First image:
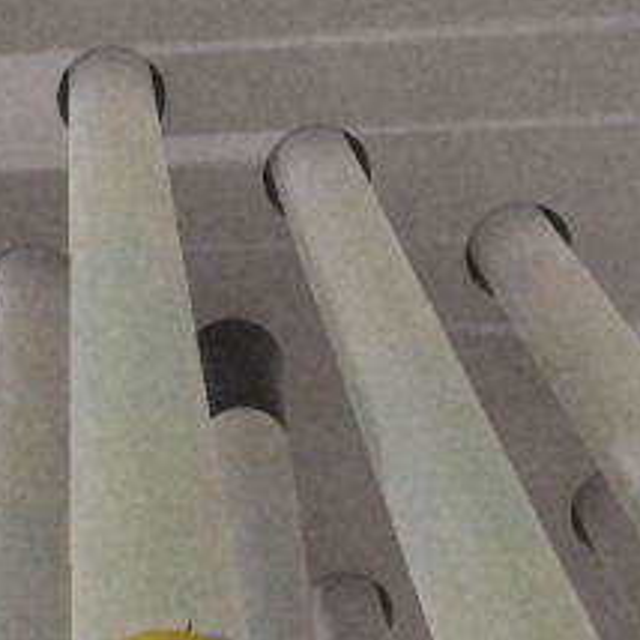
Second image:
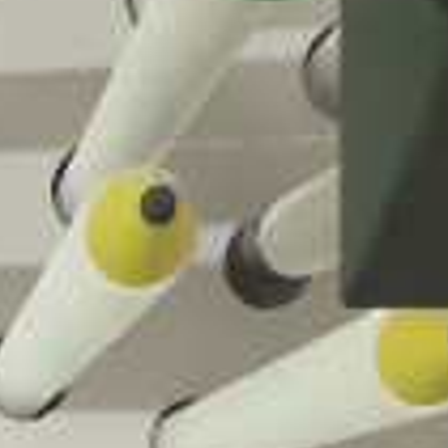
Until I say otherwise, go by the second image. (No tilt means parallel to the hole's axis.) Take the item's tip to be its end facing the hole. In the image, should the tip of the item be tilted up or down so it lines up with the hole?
down
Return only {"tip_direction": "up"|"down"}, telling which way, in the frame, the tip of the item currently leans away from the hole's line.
{"tip_direction": "up"}
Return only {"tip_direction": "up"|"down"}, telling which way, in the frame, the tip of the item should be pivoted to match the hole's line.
{"tip_direction": "down"}
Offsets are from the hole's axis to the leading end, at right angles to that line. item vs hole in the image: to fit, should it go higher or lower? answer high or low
low
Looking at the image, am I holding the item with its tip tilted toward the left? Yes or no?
No
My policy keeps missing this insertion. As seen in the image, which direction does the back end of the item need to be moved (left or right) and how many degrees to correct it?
Right, 2 degrees
